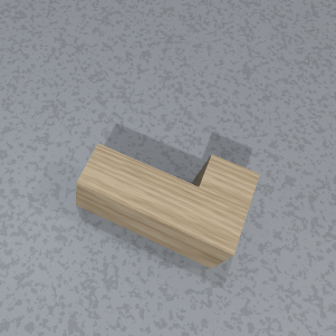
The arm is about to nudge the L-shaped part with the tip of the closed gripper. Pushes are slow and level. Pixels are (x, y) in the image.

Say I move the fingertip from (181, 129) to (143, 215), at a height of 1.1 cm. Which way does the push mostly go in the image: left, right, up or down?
down

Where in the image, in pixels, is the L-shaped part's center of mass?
(168, 203)

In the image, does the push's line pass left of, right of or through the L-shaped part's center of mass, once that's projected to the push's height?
Left of it

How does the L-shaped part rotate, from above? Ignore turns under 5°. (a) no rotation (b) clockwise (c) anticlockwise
c
